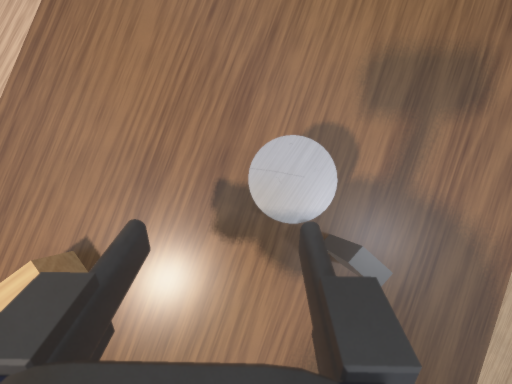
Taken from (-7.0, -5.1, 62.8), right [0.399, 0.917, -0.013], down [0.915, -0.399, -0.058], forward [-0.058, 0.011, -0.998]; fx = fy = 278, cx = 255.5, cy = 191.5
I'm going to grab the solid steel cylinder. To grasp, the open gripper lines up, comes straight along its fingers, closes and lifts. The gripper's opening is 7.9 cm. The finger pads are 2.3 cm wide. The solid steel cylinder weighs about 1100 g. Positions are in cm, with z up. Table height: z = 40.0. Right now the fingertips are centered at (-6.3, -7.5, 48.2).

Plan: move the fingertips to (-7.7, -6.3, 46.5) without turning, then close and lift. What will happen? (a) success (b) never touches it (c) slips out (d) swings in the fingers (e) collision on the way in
e

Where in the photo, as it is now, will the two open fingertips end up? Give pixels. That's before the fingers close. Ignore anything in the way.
(169, 204) and (303, 206)

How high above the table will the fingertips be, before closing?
6.5 cm

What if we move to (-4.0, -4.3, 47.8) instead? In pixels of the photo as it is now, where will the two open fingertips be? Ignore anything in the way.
(222, 253) and (370, 255)

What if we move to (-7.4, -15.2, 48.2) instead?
(5, 278) and (155, 280)
